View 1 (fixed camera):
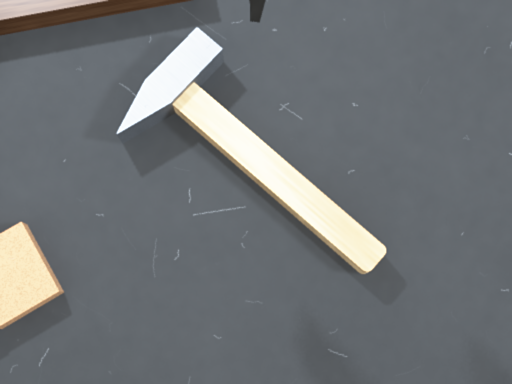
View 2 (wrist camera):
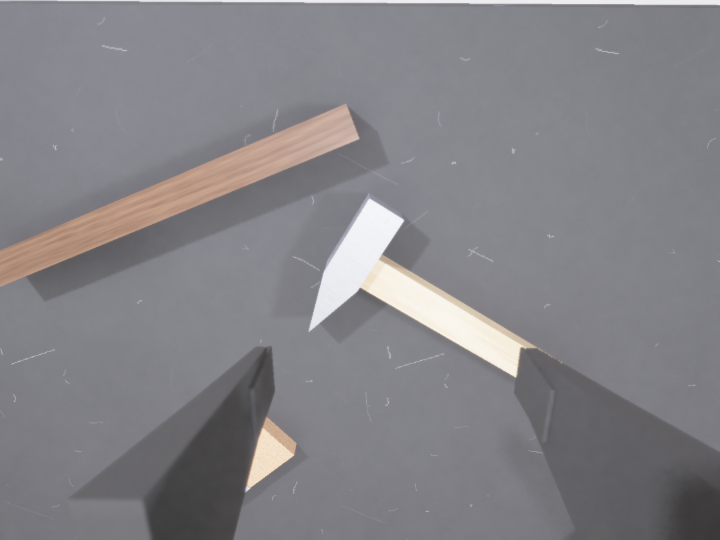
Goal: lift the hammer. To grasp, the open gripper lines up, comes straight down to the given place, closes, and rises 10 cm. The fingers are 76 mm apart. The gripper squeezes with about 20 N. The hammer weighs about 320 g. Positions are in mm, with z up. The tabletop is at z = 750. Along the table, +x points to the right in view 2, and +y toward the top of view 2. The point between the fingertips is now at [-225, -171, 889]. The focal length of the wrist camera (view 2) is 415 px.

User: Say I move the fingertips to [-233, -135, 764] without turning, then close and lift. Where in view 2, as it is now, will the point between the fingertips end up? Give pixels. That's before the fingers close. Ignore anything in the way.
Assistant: [365, 195]

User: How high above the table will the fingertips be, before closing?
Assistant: 14 mm

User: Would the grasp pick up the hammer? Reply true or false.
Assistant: false
